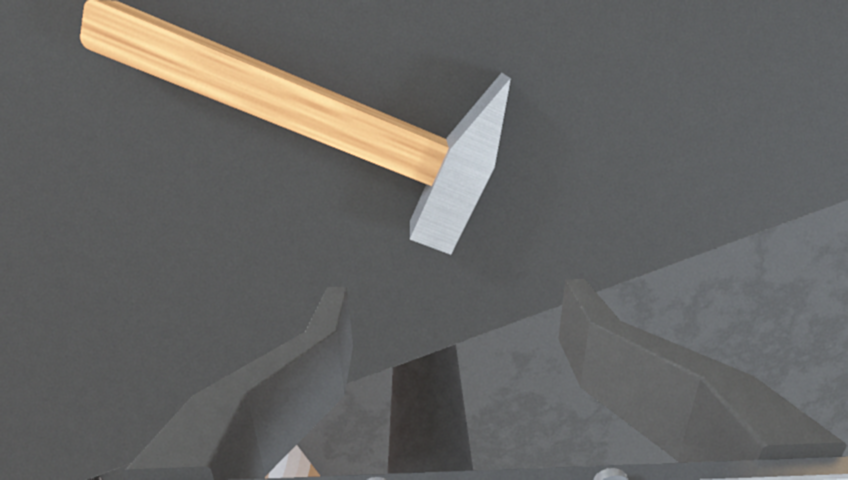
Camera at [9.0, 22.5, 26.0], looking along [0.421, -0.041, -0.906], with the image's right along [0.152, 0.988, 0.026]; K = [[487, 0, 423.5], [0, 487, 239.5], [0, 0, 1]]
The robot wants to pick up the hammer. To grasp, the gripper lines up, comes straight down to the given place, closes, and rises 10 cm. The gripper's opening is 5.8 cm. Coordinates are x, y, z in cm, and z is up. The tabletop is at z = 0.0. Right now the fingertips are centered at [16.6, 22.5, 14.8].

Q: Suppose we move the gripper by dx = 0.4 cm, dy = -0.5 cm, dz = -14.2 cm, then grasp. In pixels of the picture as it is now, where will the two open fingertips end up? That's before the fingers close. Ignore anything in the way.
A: [372, 177] and [479, 173]

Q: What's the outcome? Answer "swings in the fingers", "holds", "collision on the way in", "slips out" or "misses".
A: collision on the way in
